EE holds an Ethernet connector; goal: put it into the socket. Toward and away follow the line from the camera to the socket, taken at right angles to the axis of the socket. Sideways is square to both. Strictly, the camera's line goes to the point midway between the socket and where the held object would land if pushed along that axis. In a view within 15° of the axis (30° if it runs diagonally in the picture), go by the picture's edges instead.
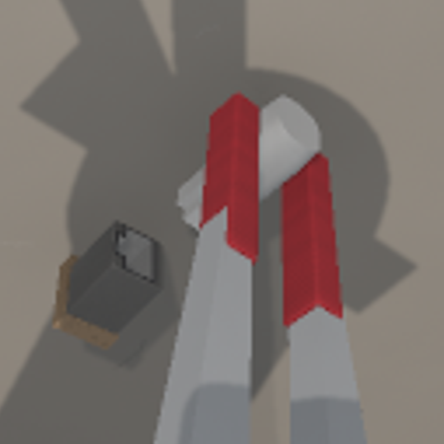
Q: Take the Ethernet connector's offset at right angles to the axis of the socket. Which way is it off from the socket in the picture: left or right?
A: Right

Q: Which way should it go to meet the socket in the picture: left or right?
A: Left

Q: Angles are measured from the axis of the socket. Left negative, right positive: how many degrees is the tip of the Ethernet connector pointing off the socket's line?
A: -5°

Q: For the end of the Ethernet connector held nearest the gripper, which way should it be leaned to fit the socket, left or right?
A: left

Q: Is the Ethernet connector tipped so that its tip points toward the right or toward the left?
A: Its tip points toward the left.
